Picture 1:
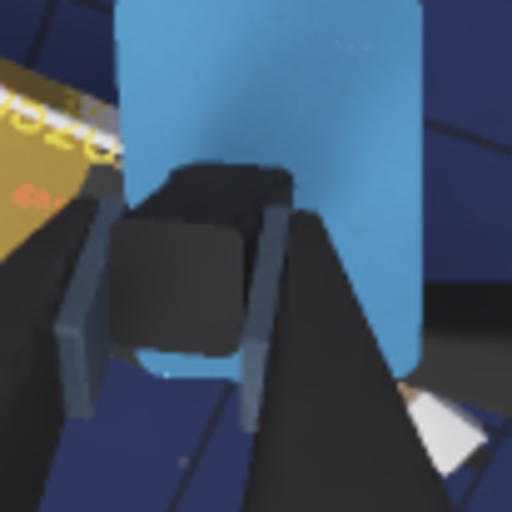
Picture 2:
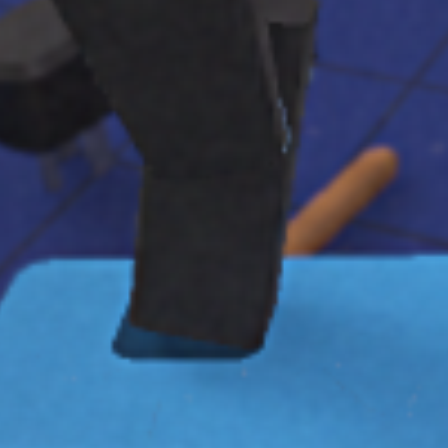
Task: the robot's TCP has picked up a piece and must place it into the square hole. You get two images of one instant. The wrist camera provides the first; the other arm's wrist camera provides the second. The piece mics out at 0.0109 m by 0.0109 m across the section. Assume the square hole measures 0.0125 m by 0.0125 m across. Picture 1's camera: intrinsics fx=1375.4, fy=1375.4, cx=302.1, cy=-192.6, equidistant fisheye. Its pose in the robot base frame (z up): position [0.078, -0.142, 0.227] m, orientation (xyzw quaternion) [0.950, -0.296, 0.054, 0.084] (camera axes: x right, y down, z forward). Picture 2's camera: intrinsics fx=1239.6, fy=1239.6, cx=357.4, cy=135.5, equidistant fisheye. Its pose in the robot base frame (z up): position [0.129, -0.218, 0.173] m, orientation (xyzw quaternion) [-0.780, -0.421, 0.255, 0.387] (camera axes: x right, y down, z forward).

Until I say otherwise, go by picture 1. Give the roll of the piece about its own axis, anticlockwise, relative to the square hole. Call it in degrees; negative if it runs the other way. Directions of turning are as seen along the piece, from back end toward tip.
-2
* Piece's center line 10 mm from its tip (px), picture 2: (218, 195)
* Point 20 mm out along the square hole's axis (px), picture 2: (168, 93)
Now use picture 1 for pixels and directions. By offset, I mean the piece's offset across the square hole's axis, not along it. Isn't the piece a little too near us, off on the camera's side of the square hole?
Yes
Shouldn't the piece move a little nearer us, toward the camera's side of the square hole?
No
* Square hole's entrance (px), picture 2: (194, 318)
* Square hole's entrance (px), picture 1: (229, 223)
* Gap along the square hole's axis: 0.15 cm
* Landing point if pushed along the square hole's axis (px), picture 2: (207, 324)
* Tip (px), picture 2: (205, 308)
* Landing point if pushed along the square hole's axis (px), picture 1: (238, 212)
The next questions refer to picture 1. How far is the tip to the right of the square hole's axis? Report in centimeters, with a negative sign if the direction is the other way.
0.06
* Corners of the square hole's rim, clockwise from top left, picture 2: (136, 281), (277, 280), (261, 360), (105, 359)
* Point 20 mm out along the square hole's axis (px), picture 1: (206, 316)
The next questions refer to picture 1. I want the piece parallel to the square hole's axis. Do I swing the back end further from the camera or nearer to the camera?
Further
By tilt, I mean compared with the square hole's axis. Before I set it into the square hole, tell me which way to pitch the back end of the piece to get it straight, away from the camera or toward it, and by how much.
Away from the camera by 9°
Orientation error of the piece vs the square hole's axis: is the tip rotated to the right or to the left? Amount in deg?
Right, 8°
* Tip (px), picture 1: (237, 218)
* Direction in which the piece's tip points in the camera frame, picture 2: [-0.15, 0.94, 0.31]
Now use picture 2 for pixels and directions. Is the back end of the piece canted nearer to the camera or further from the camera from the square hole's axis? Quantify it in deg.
Further, 3°
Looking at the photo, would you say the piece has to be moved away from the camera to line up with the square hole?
Yes
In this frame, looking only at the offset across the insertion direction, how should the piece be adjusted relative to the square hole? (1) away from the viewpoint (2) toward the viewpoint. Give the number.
1
